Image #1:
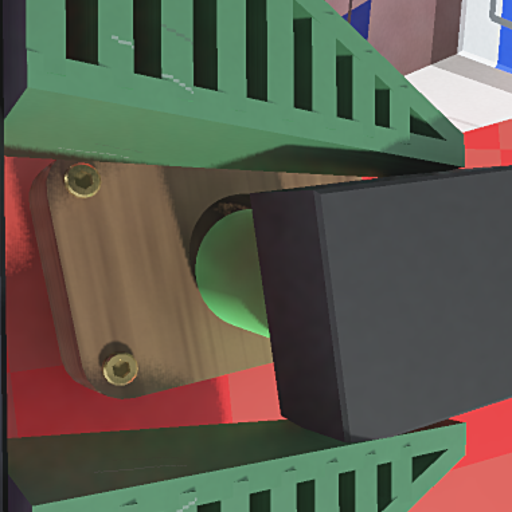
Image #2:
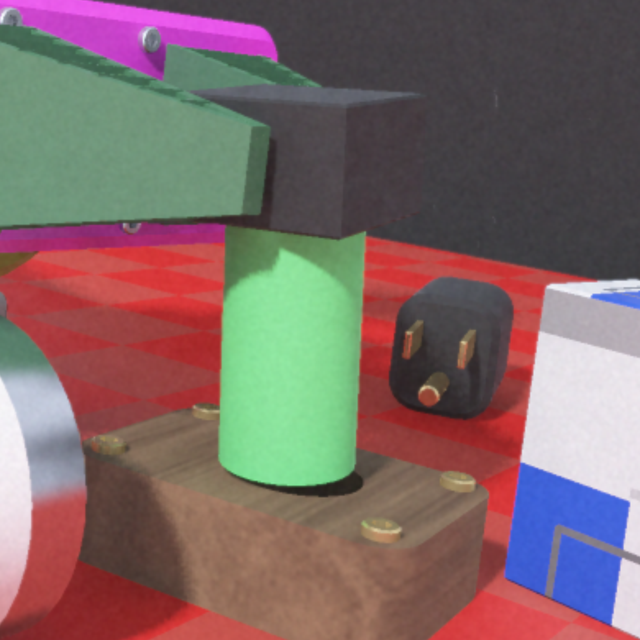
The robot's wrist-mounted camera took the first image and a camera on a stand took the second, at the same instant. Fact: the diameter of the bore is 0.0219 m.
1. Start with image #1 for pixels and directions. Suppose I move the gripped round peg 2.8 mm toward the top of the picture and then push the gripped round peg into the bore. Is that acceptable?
Not yet. Swing the gripped round peg's tail end 5° toward the top of the picture and 2° away from the viewer, pivoting on its tip. Then make that move, and guide it straight in.
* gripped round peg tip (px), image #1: (254, 269)
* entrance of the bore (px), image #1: (248, 253)
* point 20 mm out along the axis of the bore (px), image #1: (297, 248)
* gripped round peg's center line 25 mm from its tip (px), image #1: (316, 279)
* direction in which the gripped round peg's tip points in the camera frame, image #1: [-0.53, -0.10, 0.84]
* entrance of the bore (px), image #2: (295, 472)
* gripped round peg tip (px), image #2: (286, 459)
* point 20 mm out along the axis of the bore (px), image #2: (310, 350)
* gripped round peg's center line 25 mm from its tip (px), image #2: (292, 305)
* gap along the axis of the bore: 2.6 mm
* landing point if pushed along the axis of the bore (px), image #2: (284, 475)
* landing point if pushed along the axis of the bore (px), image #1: (248, 269)
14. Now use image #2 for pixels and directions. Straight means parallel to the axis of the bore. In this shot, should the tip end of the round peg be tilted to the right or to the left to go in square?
It should be tilted to the left.
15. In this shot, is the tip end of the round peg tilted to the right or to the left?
It's tilted to the right.
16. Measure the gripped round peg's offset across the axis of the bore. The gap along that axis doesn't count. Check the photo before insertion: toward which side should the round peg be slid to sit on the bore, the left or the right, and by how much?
The right, 1.6 mm
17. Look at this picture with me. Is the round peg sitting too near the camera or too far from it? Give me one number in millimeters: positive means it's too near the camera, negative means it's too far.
+2.3 mm
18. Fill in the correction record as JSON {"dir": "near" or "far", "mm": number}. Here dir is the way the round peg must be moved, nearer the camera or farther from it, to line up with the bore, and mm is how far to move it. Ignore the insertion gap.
{"dir": "far", "mm": 2.3}
